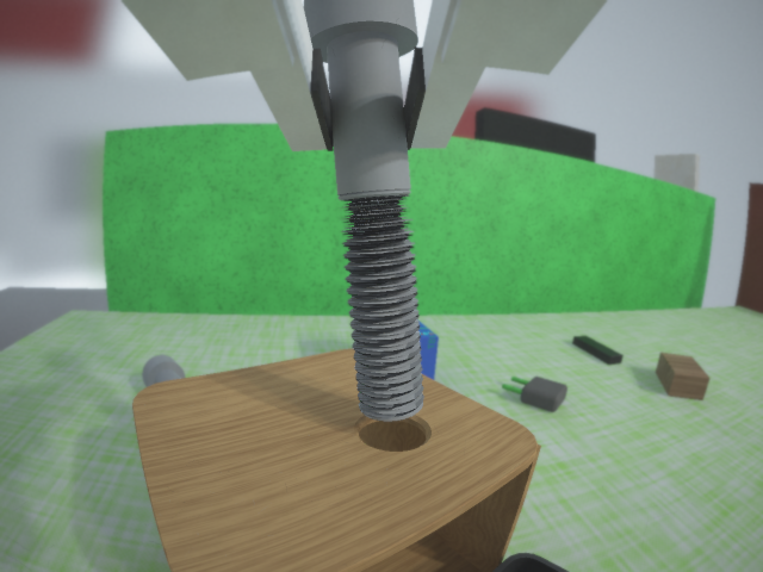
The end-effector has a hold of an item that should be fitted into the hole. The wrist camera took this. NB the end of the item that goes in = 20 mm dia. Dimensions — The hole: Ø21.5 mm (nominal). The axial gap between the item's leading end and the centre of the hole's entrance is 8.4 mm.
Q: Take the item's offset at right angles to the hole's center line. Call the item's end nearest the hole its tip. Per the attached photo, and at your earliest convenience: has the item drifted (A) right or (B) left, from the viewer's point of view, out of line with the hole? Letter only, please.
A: B
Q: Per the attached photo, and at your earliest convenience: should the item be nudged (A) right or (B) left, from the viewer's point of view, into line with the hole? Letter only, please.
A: A
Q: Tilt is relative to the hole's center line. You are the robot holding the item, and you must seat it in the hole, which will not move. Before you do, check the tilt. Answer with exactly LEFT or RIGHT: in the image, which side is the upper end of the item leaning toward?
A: LEFT
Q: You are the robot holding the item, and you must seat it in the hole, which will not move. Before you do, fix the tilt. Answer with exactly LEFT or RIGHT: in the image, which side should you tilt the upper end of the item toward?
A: RIGHT
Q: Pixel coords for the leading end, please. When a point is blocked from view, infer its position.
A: (391, 406)
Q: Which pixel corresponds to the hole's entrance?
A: (392, 429)
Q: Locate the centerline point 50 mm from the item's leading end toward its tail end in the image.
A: (377, 238)
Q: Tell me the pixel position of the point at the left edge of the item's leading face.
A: (361, 407)
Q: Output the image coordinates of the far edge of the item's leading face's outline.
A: (392, 392)
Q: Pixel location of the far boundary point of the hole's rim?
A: (394, 412)
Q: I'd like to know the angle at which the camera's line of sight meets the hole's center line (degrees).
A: 57°
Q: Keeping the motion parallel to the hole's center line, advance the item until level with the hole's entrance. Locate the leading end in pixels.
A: (389, 429)
